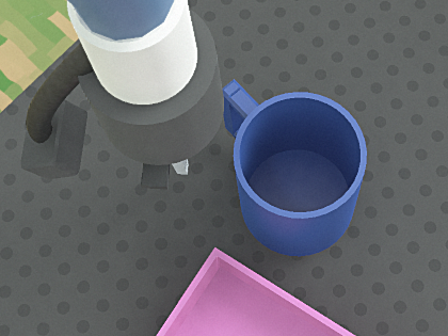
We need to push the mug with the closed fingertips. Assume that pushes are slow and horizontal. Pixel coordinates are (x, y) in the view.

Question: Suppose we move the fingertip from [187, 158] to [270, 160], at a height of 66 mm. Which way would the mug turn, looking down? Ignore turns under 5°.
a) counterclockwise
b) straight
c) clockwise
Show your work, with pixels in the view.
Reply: In the view, it goes mostly right.
The center of mass is at [291, 174]. Projected to the push's height, it's at [292, 163].
The push's line passes through the center of mass.
Pushing right, through the center of mass, slides it with almost no turn.
Answer: b
